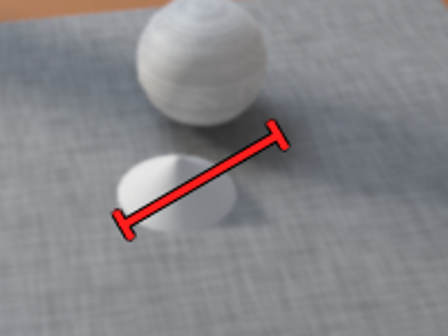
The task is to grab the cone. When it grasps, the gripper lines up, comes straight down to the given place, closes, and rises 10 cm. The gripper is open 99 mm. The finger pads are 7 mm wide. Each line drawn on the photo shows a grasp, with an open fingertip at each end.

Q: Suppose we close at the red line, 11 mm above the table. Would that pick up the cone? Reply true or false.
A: false
